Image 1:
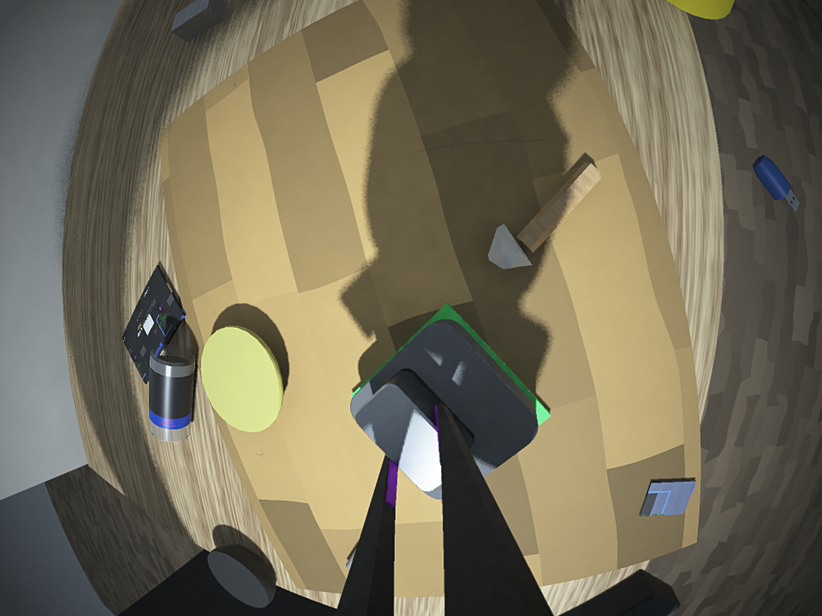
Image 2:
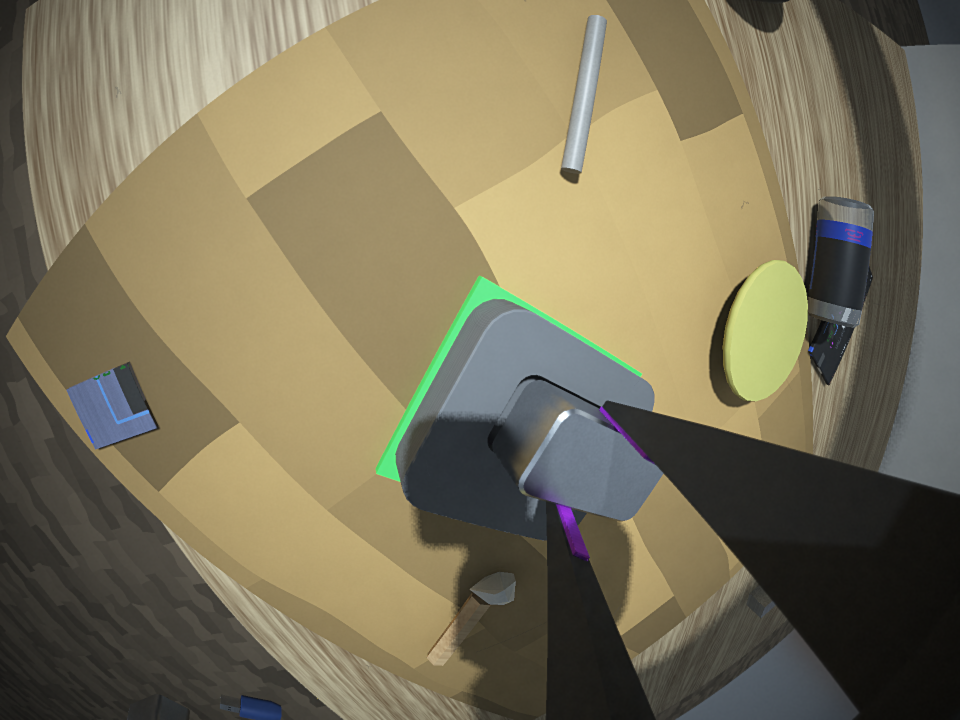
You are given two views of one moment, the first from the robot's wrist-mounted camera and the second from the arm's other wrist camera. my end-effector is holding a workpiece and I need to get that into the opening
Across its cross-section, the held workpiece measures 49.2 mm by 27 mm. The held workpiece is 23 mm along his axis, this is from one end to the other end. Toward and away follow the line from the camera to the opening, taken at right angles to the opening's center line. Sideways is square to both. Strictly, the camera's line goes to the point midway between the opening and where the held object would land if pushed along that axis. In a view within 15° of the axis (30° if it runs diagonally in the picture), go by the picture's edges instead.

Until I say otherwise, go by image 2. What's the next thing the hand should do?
It's lined up and straight, so slide it straight in.
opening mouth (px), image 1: (422,419)
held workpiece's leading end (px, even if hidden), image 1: (421,421)
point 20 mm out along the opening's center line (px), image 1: (411,436)
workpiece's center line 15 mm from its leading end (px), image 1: (413,434)
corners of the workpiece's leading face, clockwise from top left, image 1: (371,400), (405,369), (474,441), (436,469)
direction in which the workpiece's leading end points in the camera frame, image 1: [0.27, -0.08, 0.96]
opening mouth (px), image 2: (564,435)
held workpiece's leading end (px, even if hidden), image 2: (567,438)
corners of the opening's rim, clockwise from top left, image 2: (527,369), (633,423), (592,486), (480,447)
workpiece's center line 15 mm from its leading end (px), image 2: (590,461)
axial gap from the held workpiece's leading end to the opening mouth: 2.4 mm
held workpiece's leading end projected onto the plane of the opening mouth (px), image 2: (564,435)
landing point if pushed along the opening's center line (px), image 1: (422,419)
